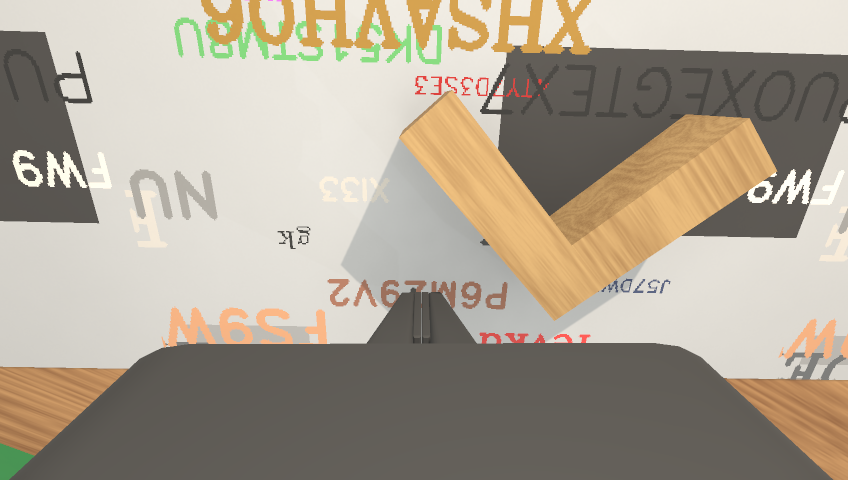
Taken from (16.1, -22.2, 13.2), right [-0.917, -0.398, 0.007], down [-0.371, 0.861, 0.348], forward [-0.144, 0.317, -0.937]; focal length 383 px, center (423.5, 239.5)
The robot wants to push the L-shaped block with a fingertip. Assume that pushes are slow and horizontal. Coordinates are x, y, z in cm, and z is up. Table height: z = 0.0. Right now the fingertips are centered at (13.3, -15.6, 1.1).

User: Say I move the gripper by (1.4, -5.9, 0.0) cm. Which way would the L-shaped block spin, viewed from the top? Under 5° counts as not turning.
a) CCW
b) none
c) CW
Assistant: c

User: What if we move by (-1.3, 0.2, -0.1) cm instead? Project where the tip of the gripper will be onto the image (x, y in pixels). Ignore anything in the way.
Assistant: (452, 325)

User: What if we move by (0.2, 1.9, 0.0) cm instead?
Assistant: (396, 347)

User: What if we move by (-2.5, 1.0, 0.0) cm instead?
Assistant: (471, 352)
